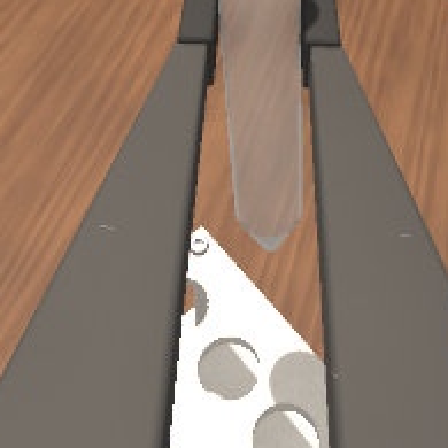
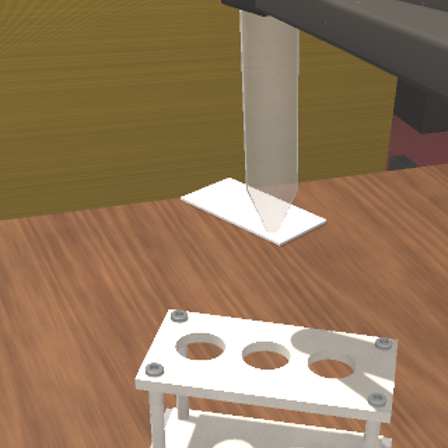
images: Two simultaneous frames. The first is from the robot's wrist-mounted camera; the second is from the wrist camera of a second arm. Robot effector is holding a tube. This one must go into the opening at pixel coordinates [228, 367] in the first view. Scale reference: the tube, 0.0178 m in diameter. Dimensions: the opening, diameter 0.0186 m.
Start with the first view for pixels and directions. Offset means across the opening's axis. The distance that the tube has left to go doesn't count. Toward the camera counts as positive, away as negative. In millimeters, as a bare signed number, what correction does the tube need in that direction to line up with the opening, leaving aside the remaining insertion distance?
12.2
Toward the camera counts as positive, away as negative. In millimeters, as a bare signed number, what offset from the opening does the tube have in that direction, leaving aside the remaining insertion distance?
-12.2
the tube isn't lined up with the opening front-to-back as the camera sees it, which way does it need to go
forward, toward the camera
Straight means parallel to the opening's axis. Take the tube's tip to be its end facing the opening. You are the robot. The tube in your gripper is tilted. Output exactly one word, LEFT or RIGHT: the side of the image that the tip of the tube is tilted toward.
RIGHT
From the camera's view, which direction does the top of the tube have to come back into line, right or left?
Right
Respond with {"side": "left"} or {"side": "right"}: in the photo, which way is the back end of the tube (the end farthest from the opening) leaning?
{"side": "left"}
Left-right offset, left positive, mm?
-11.2 mm
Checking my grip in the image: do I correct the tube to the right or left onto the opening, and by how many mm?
Left, 11.2 mm
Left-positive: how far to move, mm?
11.2 mm
